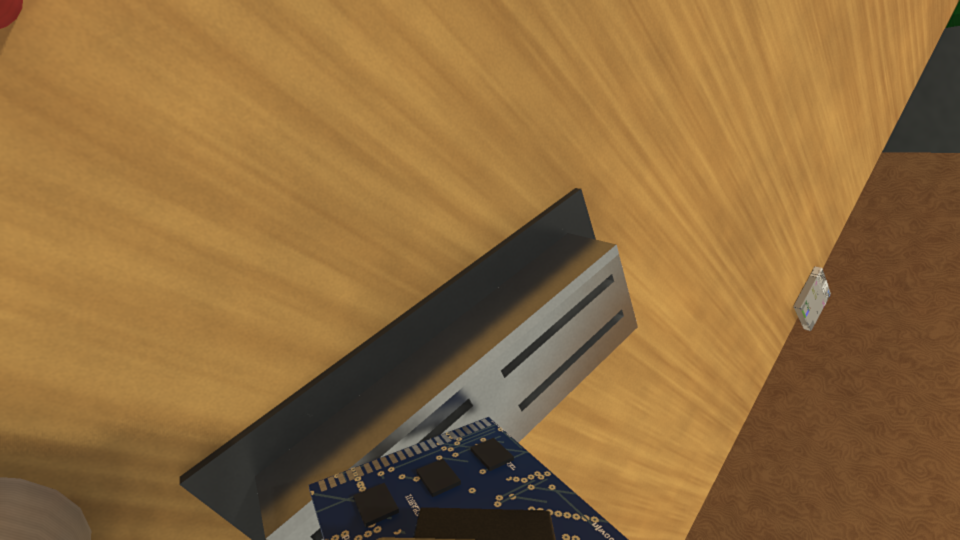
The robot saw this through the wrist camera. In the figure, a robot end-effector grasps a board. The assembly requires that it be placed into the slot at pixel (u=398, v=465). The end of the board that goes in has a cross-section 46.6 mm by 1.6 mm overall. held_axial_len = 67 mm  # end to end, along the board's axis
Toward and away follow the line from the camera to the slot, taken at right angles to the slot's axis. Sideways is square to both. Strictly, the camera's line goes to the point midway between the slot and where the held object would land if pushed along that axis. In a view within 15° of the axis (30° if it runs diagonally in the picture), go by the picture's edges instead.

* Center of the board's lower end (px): (408, 449)
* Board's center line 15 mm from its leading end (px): (434, 486)
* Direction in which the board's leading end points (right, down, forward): [-0.52, -0.18, 0.84]
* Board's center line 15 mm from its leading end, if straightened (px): (436, 489)
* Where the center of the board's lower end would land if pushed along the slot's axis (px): (405, 444)
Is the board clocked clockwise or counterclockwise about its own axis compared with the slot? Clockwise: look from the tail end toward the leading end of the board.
Clockwise
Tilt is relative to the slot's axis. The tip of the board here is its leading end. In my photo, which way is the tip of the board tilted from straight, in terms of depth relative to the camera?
Away from the camera
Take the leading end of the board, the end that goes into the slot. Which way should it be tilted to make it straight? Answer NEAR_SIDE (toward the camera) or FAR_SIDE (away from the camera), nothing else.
NEAR_SIDE
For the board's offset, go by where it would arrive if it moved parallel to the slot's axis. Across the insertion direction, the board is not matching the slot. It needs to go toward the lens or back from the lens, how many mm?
Back from the lens, 4.4 mm.
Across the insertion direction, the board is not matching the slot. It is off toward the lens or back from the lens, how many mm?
Toward the lens, 4.4 mm.
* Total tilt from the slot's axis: 4°
